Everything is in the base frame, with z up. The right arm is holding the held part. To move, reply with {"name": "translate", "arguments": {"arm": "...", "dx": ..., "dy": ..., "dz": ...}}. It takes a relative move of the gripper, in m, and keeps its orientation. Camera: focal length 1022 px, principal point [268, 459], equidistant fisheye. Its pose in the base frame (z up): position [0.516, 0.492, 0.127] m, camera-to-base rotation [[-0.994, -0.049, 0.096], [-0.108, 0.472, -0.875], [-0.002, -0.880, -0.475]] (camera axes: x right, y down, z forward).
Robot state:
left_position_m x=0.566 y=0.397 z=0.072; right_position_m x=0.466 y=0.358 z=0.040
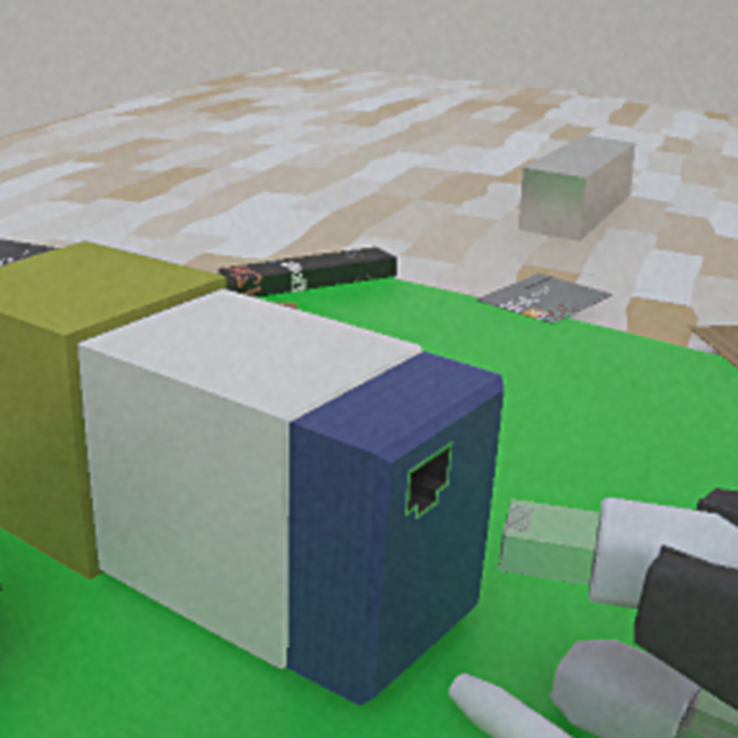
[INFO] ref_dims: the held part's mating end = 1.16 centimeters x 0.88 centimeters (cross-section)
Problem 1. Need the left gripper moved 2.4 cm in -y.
{"name": "translate", "arguments": {"arm": "left", "dx": 0.000, "dy": -0.024, "dz": 0.000}}
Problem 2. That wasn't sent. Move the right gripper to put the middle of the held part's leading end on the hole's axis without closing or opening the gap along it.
{"name": "translate", "arguments": {"arm": "right", "dx": 0.000, "dy": 0.000, "dz": 0.005}}
